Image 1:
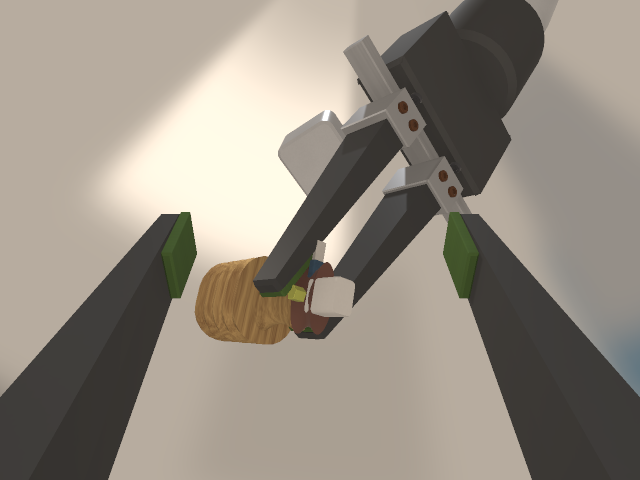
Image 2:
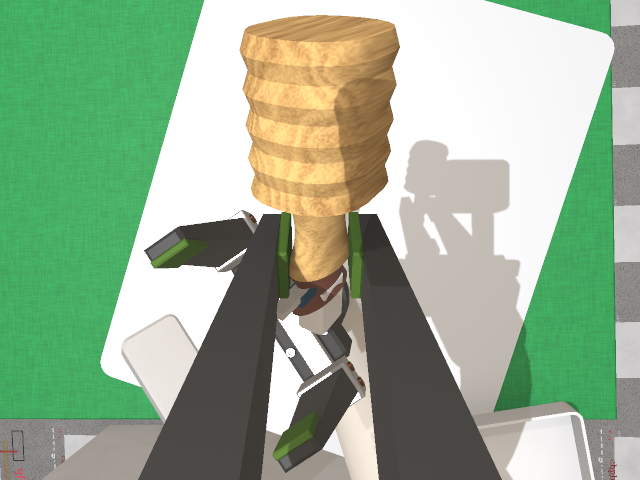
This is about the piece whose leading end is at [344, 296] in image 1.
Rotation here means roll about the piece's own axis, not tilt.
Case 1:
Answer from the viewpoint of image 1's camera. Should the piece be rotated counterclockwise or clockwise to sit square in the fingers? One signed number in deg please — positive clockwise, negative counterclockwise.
31

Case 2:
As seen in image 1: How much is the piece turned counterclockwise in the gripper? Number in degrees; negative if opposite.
31
